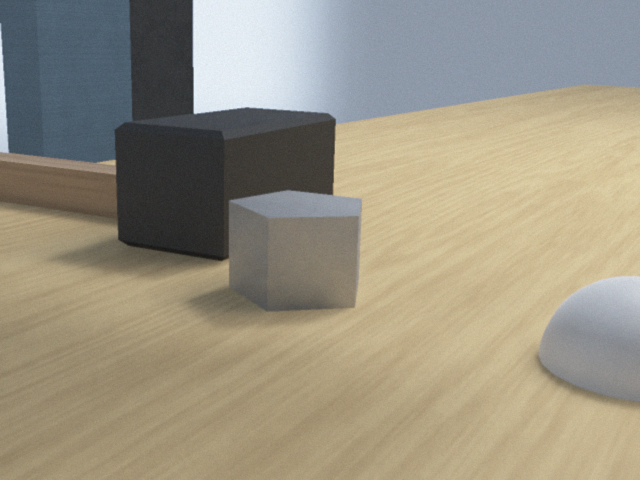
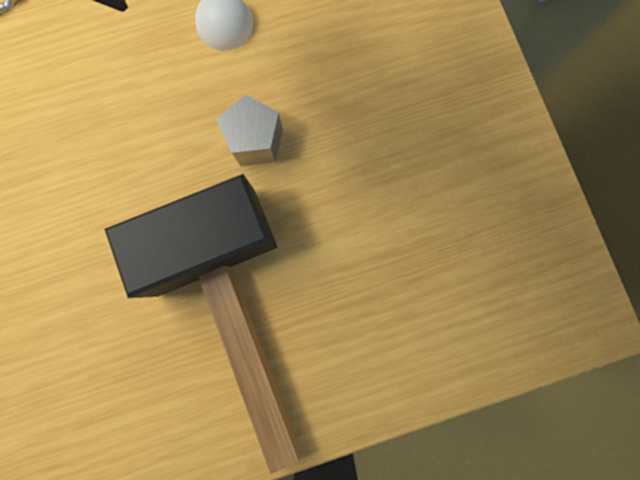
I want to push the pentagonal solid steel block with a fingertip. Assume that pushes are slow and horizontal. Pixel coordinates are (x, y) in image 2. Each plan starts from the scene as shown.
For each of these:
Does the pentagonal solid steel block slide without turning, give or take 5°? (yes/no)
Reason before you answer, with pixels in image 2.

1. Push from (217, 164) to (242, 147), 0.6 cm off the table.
Center of mass: (252, 133)
The line of the push goes through the center of mass.
That leaves almost no lever to turn it.
Answer: yes

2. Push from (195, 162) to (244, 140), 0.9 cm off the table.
Center of mass: (252, 133)
The line of the push goes through the center of mass.
That leaves almost no lever to turn it.
Answer: yes
